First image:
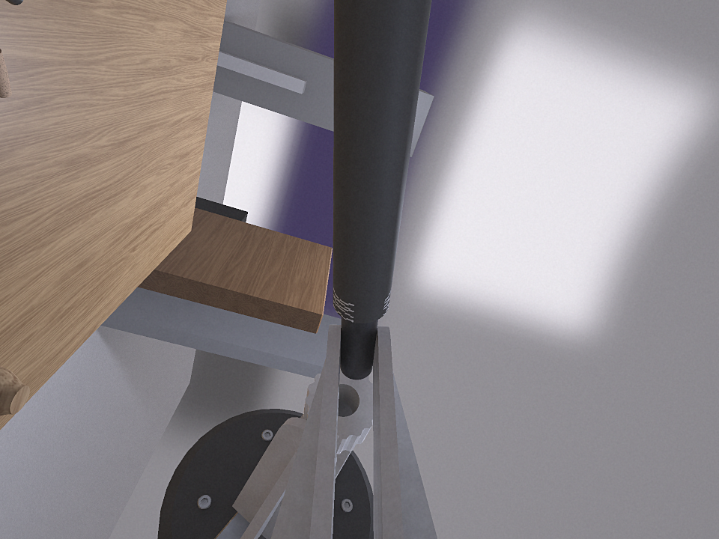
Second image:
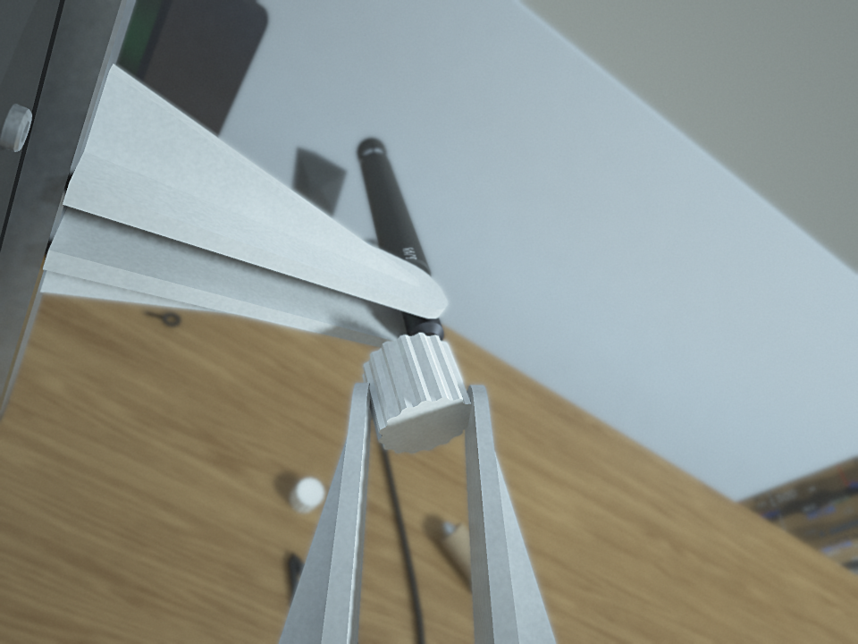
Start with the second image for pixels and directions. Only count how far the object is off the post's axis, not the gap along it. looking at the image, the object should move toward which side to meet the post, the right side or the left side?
the right side
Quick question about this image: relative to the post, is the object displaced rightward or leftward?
It's displaced leftward.
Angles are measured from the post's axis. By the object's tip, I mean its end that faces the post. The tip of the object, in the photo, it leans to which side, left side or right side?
left
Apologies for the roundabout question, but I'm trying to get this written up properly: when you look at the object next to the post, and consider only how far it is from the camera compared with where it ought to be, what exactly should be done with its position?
Move it farther from the camera
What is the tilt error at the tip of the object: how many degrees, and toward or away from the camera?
11° toward the camera
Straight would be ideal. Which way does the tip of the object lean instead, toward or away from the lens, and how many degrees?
Toward the lens, 11°
